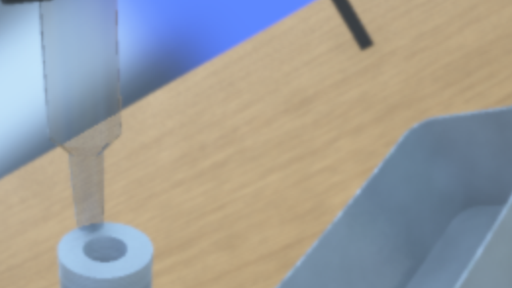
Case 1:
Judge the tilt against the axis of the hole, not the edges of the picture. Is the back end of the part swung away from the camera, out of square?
Yes
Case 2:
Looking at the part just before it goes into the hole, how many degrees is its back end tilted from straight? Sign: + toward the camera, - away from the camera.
-3.7°
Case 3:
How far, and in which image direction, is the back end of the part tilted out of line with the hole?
1.7° to the left
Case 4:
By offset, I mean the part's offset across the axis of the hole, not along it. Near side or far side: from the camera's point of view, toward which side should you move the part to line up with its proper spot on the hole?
Near side
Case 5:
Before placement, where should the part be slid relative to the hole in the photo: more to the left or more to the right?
It should be slid more to the right.
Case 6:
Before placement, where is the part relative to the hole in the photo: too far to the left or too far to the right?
It's too far to the left.
